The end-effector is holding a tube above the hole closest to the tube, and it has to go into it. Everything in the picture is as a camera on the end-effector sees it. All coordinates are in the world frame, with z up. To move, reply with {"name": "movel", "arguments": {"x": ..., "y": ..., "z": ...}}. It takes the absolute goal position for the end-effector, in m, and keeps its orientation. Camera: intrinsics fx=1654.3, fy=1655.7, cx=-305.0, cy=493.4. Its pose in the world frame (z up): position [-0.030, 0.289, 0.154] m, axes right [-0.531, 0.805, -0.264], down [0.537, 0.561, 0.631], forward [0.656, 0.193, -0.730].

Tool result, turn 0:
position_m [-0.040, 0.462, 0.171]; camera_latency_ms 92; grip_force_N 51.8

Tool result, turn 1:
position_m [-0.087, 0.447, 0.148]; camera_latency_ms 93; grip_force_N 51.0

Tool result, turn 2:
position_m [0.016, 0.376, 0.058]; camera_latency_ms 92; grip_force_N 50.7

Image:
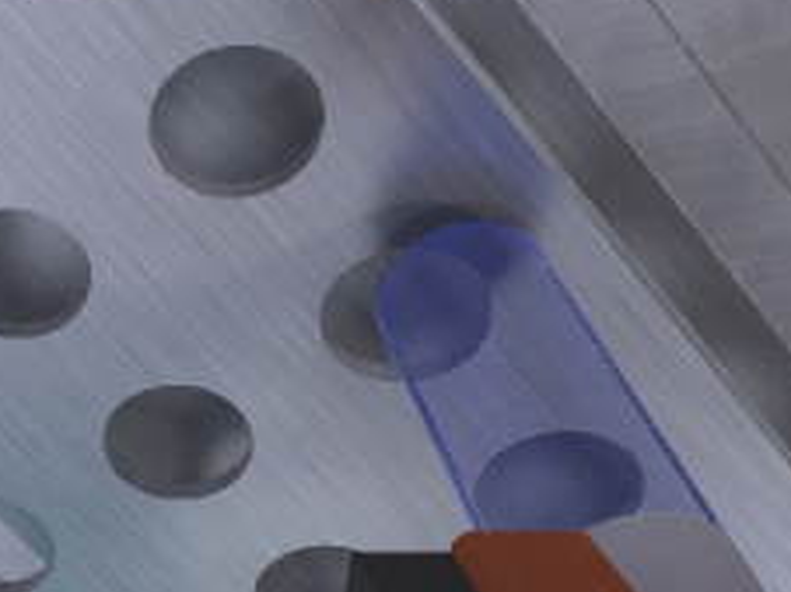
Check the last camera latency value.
92 ms

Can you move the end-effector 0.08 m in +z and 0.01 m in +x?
{"name": "movel", "arguments": {"x": 0.026, "y": 0.376, "z": 0.138}}

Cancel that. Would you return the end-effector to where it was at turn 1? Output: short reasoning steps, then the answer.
Now at [0.016, 0.376, 0.058]
Move by [-0.103, 0.071, 0.090]
x: 0.016 - 0.103 = -0.087
y: 0.376 + 0.071 = 0.447
z: 0.058 + 0.090 = 0.148
So: {"name": "movel", "arguments": {"x": -0.087, "y": 0.447, "z": 0.148}}

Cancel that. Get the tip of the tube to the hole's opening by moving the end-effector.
{"name": "movel", "arguments": {"x": 0.024, "y": 0.378, "z": 0.053}}
